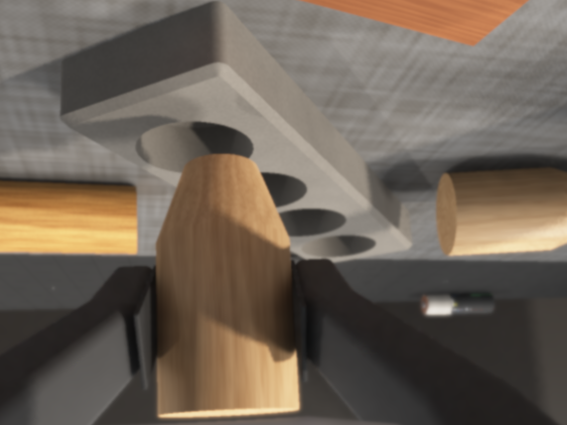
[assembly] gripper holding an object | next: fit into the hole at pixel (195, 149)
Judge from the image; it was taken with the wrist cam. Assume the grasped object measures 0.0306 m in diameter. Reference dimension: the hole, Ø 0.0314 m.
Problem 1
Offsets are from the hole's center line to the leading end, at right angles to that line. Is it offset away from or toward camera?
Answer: Toward
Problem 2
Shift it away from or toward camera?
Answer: Away
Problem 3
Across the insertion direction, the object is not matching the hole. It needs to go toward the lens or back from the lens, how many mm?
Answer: Back from the lens, 18.9 mm.
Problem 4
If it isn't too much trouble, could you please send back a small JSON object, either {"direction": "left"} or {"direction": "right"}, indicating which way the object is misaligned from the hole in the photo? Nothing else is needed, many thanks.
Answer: {"direction": "right"}
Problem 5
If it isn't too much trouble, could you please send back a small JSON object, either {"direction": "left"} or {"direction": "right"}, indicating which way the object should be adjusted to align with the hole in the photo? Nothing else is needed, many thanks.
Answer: {"direction": "left"}
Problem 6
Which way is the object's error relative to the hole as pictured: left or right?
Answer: Right
